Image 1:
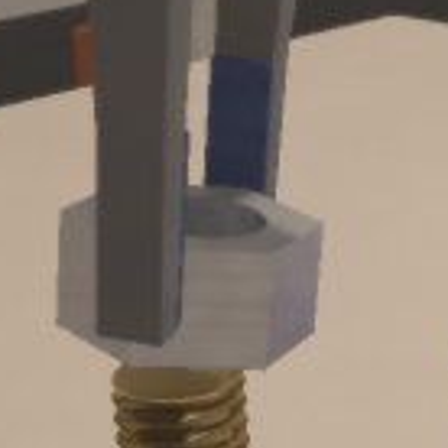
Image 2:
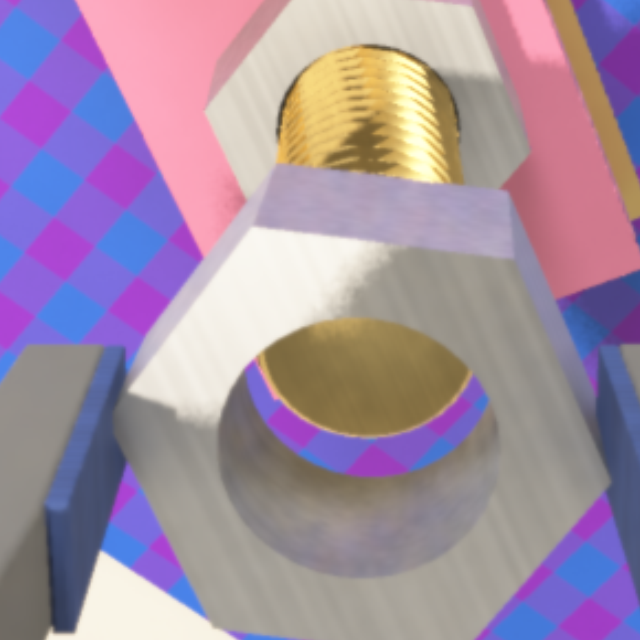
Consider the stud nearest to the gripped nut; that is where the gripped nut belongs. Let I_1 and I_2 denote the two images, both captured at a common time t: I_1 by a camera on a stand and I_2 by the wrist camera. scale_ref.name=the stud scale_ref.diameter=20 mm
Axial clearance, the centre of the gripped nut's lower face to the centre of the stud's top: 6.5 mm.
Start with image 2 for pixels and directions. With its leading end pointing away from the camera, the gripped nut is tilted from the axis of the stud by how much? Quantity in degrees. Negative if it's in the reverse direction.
7
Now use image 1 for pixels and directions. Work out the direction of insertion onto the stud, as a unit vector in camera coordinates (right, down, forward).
[0.02, 0.92, 0.40]
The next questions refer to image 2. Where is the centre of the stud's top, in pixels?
[368, 345]
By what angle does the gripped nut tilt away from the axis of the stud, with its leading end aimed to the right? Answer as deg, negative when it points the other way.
3
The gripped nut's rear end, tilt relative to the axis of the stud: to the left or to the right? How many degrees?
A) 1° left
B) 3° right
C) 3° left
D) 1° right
C
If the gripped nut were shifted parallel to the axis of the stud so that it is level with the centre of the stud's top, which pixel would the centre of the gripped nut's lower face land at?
[369, 324]
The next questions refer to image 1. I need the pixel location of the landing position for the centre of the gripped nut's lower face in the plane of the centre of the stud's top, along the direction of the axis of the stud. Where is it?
[190, 372]
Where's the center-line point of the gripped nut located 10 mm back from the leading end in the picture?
[191, 263]
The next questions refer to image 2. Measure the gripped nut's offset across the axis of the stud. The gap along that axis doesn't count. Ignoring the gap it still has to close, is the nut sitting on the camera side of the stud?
Yes
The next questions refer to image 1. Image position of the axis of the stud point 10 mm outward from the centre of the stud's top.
[171, 306]
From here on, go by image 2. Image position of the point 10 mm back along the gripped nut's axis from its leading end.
[363, 411]
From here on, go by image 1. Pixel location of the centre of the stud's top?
[177, 371]
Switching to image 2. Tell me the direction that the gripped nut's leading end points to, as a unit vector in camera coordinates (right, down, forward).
[0.05, -0.28, 0.96]
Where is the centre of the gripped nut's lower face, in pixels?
[369, 361]
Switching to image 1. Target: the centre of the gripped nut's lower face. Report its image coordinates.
[186, 330]
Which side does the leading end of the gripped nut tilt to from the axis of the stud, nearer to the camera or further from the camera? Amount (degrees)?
0°
